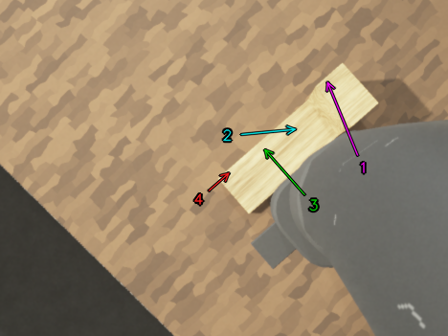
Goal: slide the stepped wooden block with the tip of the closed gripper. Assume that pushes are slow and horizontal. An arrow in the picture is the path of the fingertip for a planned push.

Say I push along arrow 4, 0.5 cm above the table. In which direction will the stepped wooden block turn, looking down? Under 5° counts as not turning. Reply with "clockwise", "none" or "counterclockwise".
none
